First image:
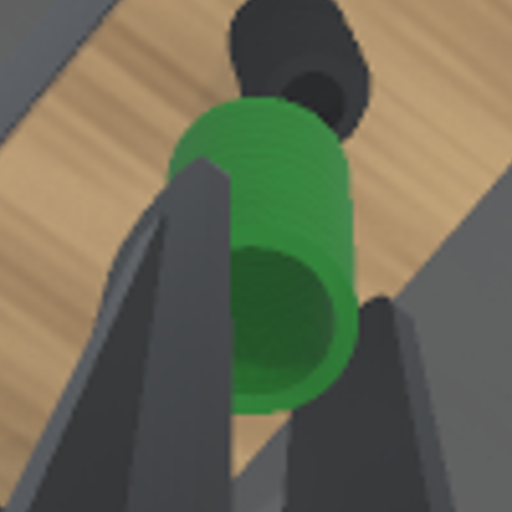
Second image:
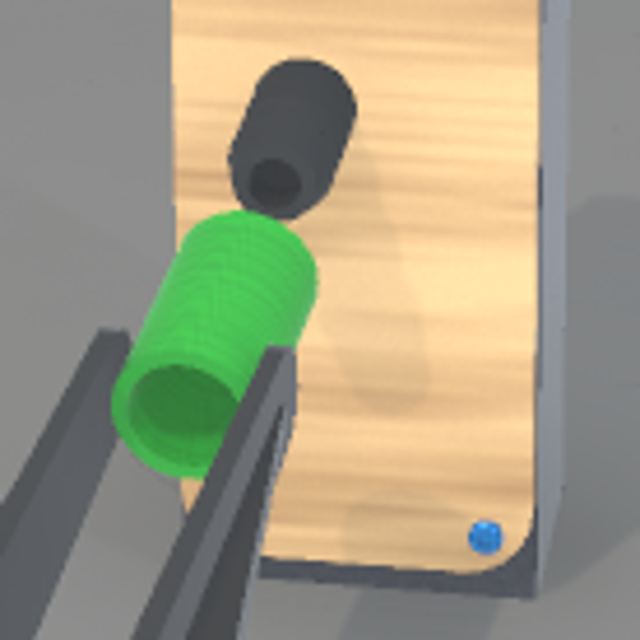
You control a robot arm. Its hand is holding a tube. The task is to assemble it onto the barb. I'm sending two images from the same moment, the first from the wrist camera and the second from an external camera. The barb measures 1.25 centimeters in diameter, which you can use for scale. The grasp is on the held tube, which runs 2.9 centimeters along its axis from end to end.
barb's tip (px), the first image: (312,103)
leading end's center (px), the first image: (259,181)
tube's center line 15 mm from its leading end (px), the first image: (255,249)
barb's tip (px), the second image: (274,184)
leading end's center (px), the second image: (248,272)
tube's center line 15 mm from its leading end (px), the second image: (216,345)
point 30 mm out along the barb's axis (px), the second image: (227,303)
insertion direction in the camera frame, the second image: [0.17, -0.39, 0.91]
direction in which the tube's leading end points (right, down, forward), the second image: [0.23, -0.47, 0.85]
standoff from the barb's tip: 8.3 mm
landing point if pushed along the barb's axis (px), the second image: (260,240)
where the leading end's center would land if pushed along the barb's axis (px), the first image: (250,151)

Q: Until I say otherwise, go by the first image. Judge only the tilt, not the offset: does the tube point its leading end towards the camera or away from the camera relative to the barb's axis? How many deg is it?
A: 0 degrees

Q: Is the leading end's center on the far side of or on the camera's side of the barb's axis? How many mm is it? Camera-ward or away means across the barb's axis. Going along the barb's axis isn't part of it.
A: 2.6 mm to the far side

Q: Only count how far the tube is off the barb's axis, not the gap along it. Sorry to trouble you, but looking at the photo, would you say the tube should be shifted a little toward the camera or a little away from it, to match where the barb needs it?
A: toward

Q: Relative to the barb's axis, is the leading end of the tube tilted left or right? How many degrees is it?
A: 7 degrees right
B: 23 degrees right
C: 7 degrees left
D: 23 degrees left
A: A
